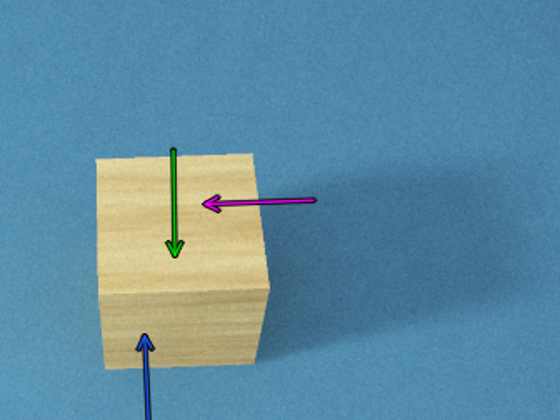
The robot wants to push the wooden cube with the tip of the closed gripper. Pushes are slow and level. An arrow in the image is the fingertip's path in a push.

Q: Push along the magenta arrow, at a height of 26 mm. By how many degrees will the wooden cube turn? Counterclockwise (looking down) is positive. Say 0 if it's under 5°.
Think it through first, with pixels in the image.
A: The push goes from [313, 200] to [204, 204].
In the image, it goes mostly left.
The center of mass is at [176, 264].
The push's line passes above the center of mass.
Pushing left, above the center of mass, turns it counterclockwise.
Answer: 31
